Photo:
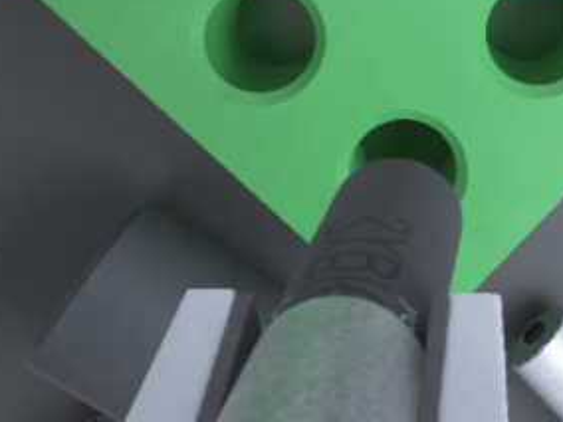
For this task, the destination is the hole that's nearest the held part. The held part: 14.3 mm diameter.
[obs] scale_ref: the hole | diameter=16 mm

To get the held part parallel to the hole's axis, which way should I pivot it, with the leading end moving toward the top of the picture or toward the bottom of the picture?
down
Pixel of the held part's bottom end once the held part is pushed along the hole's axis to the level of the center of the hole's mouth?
(409, 132)
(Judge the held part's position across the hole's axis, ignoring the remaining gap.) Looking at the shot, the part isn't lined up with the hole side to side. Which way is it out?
Right
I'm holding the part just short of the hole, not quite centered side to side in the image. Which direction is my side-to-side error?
Rightward.
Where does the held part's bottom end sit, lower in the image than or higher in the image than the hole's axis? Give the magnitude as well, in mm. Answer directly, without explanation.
higher, 6.3 mm
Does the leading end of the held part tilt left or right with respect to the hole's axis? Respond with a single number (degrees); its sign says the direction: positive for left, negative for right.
-6.1
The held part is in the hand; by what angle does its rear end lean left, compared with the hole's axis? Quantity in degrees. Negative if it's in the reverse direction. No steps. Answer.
6.1
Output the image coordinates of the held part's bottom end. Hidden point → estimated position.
(396, 219)
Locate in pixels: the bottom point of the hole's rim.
(402, 228)
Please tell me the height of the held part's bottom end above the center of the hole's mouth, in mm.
41.8 mm
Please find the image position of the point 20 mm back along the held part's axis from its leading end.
(363, 314)
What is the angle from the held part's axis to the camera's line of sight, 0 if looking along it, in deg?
25.2 deg
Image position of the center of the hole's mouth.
(402, 174)
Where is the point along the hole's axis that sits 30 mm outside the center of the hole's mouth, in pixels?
(392, 242)
